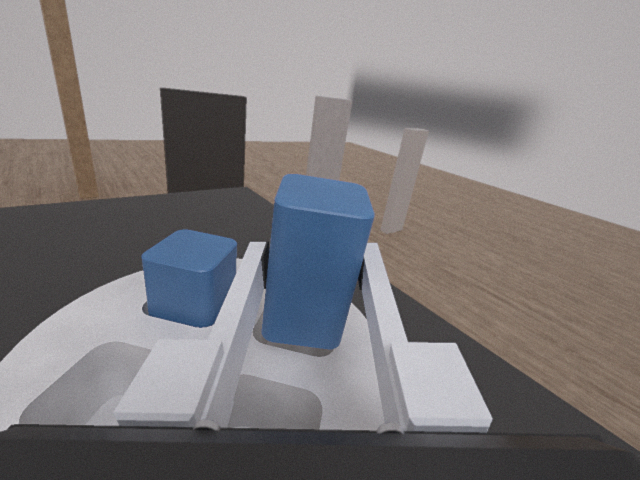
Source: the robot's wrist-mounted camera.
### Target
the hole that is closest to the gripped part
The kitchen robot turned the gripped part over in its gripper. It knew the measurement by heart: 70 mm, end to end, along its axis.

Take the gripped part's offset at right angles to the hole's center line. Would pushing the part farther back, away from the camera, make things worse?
No

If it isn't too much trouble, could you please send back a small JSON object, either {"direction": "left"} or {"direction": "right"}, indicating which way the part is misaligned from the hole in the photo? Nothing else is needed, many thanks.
{"direction": "right"}

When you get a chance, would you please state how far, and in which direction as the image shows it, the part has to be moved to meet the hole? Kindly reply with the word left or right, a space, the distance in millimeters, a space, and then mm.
left 1.7 mm

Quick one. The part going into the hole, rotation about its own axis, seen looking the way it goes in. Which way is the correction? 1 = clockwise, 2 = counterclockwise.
1

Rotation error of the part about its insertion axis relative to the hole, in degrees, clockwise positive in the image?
-10

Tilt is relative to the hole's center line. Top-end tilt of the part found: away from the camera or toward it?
The top end is tilted 3° toward the camera.

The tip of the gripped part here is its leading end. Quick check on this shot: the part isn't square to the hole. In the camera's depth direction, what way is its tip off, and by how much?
Away from the camera, 3°

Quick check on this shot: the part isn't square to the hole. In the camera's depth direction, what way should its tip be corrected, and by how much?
Toward the camera, 3°

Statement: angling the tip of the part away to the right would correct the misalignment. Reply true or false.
true
